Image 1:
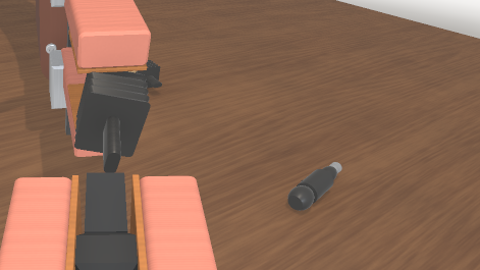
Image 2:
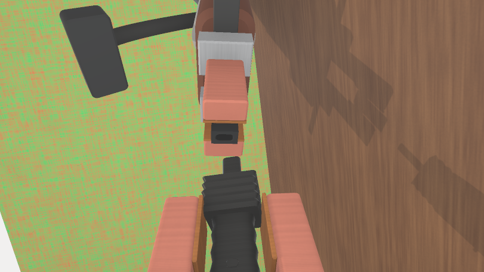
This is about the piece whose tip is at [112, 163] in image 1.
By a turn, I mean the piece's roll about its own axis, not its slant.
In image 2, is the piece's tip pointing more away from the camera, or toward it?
Away
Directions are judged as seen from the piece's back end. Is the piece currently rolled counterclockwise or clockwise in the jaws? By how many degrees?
9 degrees counterclockwise
